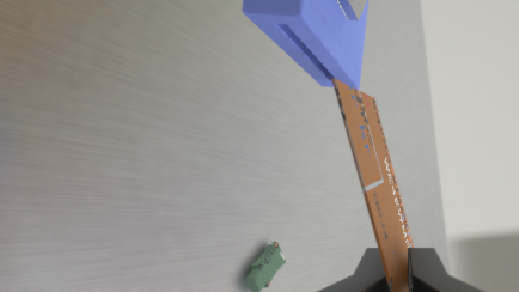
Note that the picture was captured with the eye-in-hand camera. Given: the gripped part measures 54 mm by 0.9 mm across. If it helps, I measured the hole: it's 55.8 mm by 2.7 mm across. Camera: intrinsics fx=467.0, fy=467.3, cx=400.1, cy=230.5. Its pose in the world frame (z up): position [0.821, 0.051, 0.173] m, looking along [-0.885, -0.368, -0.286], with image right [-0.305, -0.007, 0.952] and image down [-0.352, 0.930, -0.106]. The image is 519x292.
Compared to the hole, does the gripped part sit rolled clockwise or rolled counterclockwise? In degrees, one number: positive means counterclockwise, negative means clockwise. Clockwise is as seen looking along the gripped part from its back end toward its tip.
2
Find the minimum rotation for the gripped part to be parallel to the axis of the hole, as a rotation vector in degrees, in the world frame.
[-16, -9, -11]
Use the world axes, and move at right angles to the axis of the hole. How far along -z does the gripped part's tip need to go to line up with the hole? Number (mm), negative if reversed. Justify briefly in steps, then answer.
Move right ≈ -13.9 mm, along [-0.48, 0.02, 0.87]
Move farther from the camera ≈ 3.6 mm, along [-0.79, -0.43, -0.43]
z: -13.9 × 0.87 + 3.6 × -0.43 = -13.6 mm
Answer: 13.6
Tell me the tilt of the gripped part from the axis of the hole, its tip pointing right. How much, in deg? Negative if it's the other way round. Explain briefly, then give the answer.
Tip at [357, 89]
50 mm back along its center line: [398, 246]
If it were straight, that would be at [340, 252]
The difference has a component of 58.2 px right
At about 3.15 px/mm, that's 58.2 / 3.15 = 18.5 mm
Its back end leans asin(18.5 / 50) = 22° that way, so its tip points left
Answer: -22
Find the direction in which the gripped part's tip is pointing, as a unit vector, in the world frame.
[0.55, -0.83, -0.10]
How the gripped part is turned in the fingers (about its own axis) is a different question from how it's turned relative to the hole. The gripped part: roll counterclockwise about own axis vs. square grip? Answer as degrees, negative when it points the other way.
8
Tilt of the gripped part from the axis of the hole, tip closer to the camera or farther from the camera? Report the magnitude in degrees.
closer, 2 degrees
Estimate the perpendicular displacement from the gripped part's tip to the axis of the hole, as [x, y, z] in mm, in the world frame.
[3.9, -1.9, -13.7]
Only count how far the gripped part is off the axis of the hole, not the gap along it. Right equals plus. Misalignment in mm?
13.9 mm
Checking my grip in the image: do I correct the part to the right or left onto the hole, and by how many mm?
Left, 13.9 mm
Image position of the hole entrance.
[313, 59]
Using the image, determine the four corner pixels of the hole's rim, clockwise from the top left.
[275, 23], [285, 24], [339, 84], [332, 83]
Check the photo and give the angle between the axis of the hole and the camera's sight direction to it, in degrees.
75 degrees
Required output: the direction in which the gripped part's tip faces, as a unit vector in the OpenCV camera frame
[-0.25, -0.96, -0.15]
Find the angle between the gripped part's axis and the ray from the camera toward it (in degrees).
81 degrees
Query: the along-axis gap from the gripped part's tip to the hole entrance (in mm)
7.8 mm
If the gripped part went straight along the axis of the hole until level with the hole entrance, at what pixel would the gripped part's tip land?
[359, 64]
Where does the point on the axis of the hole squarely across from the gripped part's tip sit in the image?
[311, 85]
